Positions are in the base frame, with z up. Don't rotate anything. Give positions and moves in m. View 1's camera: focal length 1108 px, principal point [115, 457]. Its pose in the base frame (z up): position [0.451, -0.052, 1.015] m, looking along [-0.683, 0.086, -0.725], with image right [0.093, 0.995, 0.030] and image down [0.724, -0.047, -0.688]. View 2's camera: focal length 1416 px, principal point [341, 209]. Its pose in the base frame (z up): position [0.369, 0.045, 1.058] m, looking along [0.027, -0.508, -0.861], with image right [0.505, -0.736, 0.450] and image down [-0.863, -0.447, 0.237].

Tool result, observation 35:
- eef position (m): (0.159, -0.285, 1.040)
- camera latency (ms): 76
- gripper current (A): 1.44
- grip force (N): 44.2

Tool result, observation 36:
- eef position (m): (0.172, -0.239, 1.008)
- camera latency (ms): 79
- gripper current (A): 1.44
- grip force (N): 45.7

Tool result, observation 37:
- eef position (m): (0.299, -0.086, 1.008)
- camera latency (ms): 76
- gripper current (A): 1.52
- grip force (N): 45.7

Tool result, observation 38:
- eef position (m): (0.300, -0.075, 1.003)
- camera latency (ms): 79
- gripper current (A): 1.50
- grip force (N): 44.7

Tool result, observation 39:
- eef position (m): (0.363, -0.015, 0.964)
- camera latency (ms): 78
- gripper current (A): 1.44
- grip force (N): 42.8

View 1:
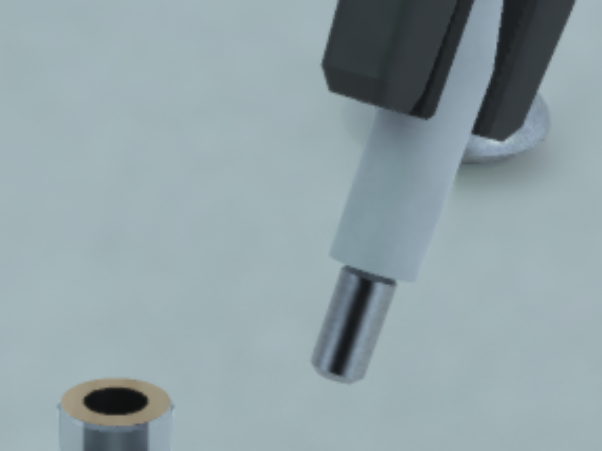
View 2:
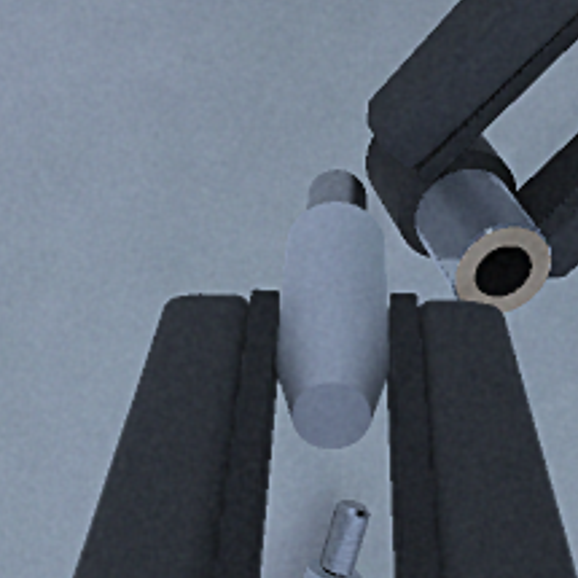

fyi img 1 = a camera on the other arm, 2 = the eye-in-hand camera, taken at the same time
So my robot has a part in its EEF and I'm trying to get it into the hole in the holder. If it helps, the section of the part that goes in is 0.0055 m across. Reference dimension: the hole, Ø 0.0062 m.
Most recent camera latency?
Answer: 78 ms

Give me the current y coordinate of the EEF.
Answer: -0.015
